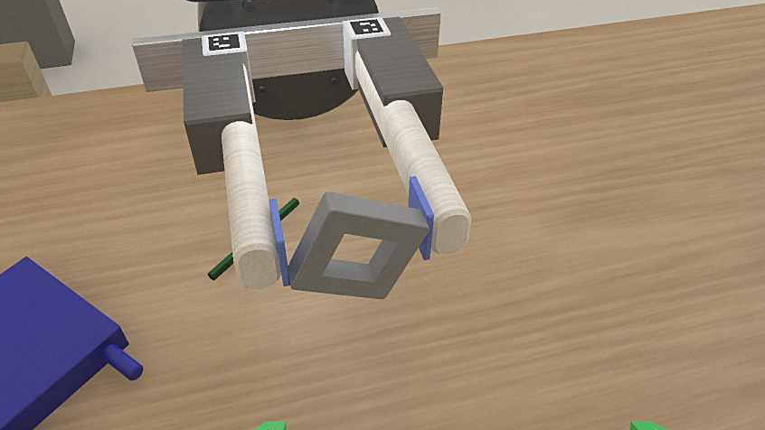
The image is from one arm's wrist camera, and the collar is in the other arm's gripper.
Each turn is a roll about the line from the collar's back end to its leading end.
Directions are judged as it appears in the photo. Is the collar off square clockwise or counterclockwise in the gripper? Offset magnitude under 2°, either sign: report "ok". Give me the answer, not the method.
clockwise

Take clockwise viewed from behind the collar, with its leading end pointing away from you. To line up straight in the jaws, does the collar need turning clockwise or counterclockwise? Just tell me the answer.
clockwise
